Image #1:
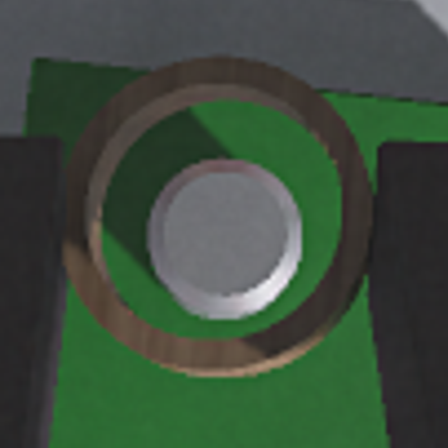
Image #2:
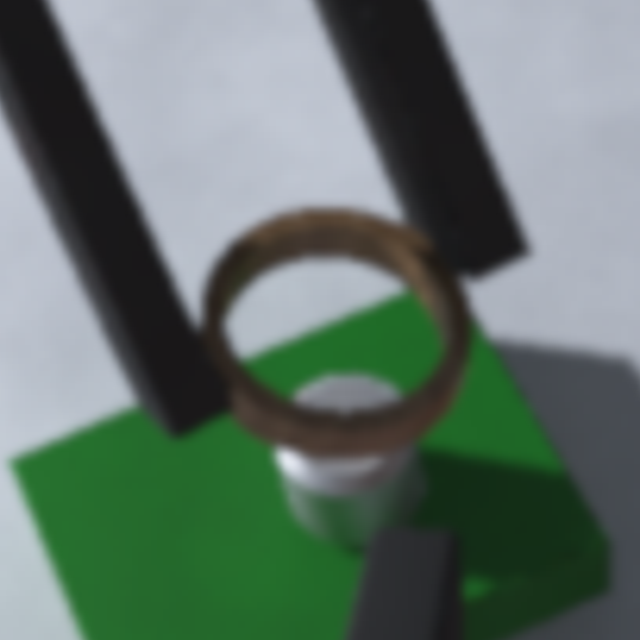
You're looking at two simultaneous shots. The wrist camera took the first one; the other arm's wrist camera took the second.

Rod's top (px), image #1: [225, 233]
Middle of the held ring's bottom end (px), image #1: [222, 221]
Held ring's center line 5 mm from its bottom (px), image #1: [215, 213]
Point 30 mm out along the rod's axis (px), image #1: [232, 204]
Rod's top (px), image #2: [344, 426]
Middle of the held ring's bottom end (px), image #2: [332, 347]
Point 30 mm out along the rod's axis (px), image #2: [319, 300]
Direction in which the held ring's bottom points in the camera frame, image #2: [-0.21, 0.56, 0.80]
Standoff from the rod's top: 18.1 mm
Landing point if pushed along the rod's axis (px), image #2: [347, 421]
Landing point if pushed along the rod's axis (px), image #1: [219, 237]
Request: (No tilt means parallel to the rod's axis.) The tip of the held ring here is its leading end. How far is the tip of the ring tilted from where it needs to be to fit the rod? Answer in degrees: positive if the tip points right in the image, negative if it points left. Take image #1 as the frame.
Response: +10.0°
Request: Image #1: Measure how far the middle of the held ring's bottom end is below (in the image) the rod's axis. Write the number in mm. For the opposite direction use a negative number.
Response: 0.5
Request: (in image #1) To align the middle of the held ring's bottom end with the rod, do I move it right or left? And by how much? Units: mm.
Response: Right, 0.8 mm
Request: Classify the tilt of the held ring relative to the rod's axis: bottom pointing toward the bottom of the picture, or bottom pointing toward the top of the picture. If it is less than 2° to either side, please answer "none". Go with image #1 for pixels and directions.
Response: Down
